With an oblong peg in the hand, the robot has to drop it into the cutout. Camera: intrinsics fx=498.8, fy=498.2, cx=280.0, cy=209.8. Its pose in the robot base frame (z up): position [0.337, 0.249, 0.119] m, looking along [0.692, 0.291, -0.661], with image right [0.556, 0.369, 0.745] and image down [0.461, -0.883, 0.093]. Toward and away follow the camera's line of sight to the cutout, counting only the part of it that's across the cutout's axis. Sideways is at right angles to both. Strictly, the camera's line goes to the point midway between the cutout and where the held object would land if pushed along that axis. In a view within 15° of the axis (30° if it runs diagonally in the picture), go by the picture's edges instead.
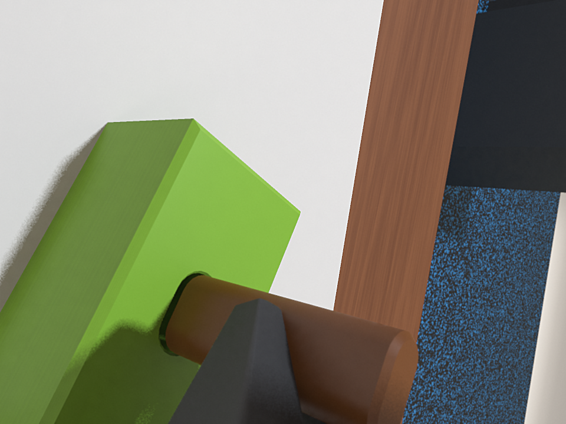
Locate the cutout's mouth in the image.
[188, 313]

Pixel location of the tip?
[189, 313]

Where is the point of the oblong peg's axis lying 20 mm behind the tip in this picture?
[256, 337]

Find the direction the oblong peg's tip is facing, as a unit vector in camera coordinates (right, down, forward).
[-0.75, -0.09, 0.66]

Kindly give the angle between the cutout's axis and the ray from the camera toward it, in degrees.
41.4

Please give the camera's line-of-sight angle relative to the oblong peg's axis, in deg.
41.6

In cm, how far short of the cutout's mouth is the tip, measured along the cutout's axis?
0.0 cm

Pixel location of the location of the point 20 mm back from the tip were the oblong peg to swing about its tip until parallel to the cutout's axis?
[256, 337]

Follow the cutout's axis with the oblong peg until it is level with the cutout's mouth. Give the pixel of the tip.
[189, 312]

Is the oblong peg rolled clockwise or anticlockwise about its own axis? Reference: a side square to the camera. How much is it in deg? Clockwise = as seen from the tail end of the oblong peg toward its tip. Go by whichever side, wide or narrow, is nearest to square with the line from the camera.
3.6 degrees clockwise

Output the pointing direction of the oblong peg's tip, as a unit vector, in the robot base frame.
[0.00, 0.00, -1.00]

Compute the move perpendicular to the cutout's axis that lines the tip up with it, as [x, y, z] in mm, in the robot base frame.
[0.0, 0.0, 0.0]

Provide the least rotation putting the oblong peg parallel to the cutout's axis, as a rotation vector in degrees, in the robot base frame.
[0, 0, 0]
